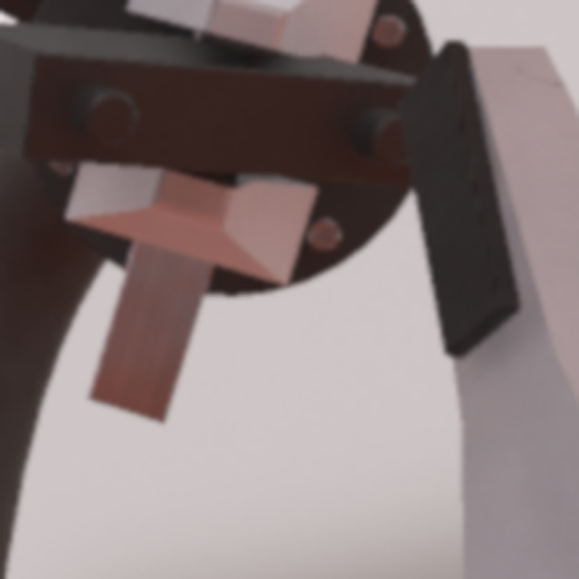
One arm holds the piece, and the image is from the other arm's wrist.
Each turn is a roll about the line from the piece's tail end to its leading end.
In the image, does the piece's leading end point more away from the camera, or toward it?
Toward
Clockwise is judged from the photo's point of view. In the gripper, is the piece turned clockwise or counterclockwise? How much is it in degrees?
Counterclockwise, 9°
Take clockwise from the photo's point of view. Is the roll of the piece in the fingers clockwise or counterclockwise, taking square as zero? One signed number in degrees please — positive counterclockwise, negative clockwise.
9
